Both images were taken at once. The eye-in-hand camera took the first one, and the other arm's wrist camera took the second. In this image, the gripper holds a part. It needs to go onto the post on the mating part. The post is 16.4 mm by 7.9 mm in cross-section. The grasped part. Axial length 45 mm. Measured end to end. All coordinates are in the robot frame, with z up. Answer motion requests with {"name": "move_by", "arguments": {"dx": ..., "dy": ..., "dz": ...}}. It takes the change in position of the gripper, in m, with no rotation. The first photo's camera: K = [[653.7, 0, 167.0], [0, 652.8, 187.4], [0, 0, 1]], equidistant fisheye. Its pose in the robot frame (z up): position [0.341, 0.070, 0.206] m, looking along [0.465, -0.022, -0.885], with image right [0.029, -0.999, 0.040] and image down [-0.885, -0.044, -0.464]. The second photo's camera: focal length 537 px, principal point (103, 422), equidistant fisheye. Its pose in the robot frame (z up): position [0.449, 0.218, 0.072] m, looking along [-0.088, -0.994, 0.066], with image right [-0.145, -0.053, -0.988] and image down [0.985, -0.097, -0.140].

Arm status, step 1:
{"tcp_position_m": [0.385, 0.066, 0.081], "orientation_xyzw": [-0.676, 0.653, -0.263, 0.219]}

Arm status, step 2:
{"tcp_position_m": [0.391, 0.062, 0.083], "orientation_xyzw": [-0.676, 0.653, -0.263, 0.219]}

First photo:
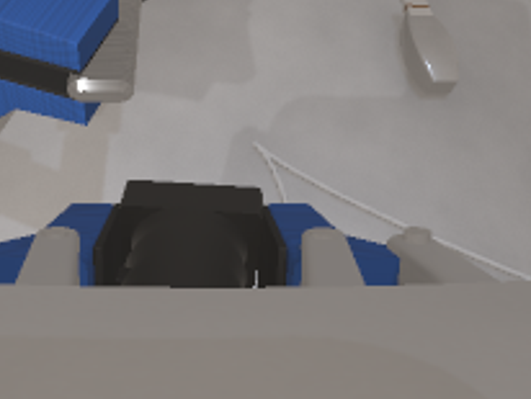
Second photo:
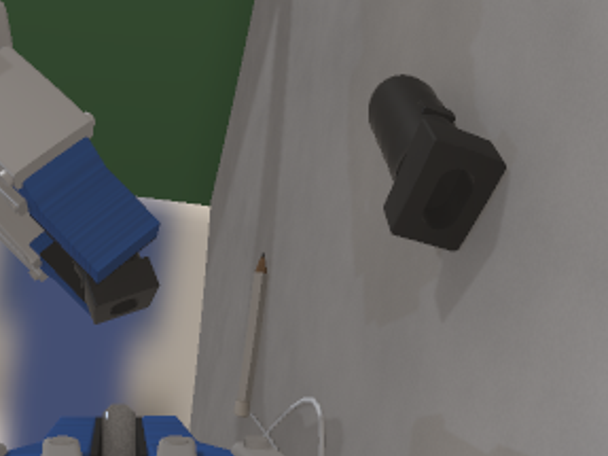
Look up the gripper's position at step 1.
[0.385, 0.066, 0.081]
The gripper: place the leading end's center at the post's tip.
{"name": "move_by", "arguments": {"dx": 0.033, "dy": 0.023, "dz": -0.003}}
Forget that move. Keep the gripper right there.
{"name": "move_by", "arguments": {"dx": 0.000, "dy": 0.000, "dz": 0.000}}
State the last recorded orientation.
[-0.676, 0.653, -0.263, 0.219]
